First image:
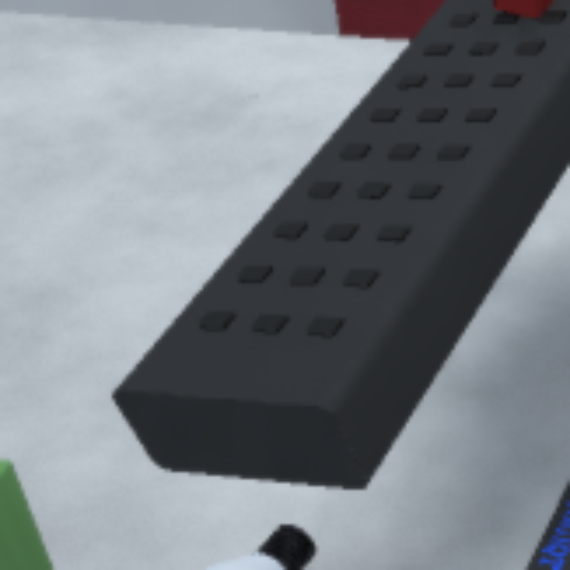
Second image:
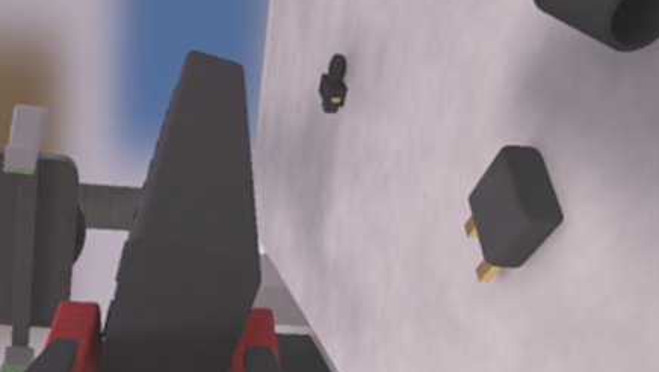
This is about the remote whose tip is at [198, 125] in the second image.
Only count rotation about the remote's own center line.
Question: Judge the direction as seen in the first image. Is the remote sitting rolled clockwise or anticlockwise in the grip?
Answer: Anticlockwise

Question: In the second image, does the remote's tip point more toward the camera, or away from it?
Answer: Away

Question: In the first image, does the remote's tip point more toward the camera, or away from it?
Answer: Toward
